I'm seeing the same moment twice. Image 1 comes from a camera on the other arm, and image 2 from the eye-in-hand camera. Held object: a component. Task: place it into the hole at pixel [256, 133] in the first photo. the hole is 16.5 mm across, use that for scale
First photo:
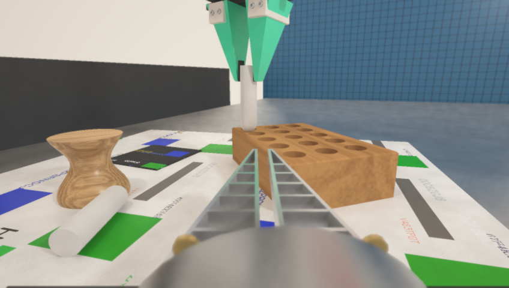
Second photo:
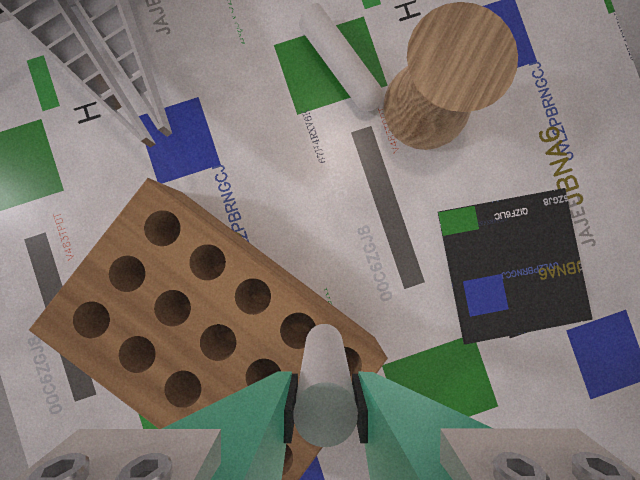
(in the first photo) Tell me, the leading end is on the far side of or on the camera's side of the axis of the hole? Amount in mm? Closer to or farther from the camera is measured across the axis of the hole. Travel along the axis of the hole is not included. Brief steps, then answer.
The first photo: leading end at (248,131), hole at (256,133)
The second photo: leading end at (324,337), hole at (298,330)
Let g be the gap along the axis, d the offset away from the first photo's camera, and s the offset to the right in the first photo
s ≈ -8.0 mm
In the first photo it looks 2.0 mm out along the axis: 0.98 g + 0.2 d = 2.0
In the second photo it looks 12.1 mm across the axis (right is positive): 0.77 d - 0.64 s = 12.1
Solving: g = 0.2 mm, d = 9.1 mm
Answer: Far side, 9.1 mm

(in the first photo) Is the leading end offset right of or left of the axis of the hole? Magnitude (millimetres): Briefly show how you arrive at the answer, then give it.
Leading end at (248,131), hole at (256,133)
Gap along the axis ≈ 0.2 mm
Pushed straight in, it lands at (248,131)
Its miss has a component of 8.2 px left
Scale that way ≈ 1.03 px/mm
Offset = 8.2 / 1.03 = 8.0 mm
Answer: Left, 8.0 mm

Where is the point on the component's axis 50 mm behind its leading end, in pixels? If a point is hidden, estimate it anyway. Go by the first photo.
(248,79)

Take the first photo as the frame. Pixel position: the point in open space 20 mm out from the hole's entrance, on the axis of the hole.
(256,112)

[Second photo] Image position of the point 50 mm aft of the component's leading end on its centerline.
(325,389)

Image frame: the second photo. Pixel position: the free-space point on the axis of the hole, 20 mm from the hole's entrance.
(294,344)

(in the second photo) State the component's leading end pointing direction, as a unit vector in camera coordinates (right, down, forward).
[-0.01, 0.02, 1.00]

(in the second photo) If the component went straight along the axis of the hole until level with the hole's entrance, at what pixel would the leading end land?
(324,337)

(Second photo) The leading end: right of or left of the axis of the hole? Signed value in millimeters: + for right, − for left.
+12.0

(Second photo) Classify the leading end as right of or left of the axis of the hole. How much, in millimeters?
Right, 12.0 mm

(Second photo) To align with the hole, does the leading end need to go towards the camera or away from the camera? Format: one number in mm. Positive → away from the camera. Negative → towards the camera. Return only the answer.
-1.6

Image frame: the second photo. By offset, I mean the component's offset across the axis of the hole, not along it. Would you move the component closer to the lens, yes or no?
Yes
